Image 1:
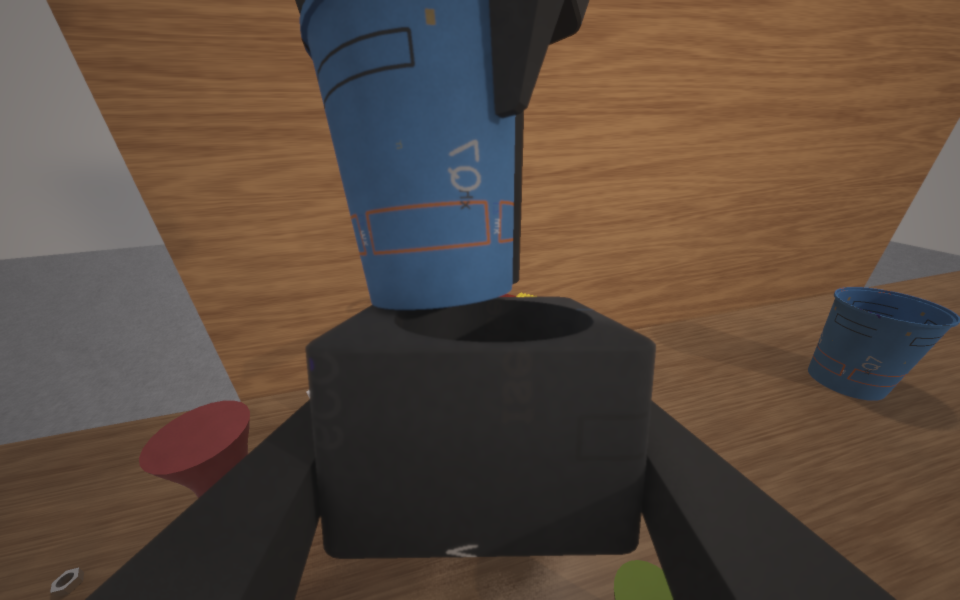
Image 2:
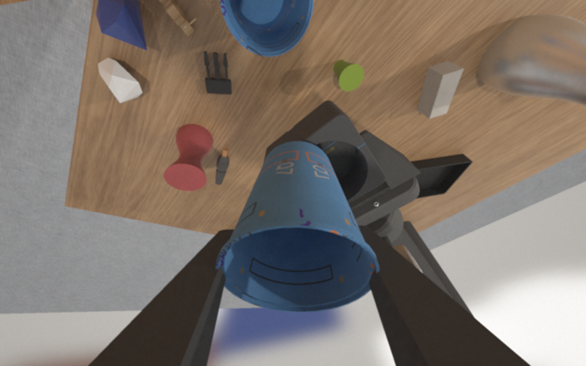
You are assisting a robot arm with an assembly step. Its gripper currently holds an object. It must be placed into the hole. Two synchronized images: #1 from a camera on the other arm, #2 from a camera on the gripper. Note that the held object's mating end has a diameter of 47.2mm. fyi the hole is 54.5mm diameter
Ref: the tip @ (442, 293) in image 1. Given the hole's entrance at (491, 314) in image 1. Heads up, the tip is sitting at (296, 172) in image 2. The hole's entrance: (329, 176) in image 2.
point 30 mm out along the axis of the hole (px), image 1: (492, 206)
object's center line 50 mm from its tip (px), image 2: (296, 228)

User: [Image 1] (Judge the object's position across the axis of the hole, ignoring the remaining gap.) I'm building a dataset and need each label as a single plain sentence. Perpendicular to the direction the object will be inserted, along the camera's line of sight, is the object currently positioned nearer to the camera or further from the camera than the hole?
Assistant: It is positioned further from the camera.
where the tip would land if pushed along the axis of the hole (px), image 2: (296, 170)

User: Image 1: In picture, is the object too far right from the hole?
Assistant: No
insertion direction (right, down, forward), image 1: [0.01, 0.99, 0.16]
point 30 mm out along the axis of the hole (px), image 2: (339, 201)

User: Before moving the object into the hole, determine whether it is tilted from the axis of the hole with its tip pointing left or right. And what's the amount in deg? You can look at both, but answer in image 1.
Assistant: right, 5°

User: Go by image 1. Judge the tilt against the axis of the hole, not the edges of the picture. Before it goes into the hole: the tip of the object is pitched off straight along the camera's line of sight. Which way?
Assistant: Away from the lens

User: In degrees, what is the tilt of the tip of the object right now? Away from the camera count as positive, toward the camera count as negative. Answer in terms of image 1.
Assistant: +2°
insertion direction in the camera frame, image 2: [-0.01, -0.53, 0.85]
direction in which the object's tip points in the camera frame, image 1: [0.09, 0.98, 0.19]
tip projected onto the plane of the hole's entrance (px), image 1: (443, 303)
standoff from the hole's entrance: 4 mm
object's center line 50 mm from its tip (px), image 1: (425, 136)

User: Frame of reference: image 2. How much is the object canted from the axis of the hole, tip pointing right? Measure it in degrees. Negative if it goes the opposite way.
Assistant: 4
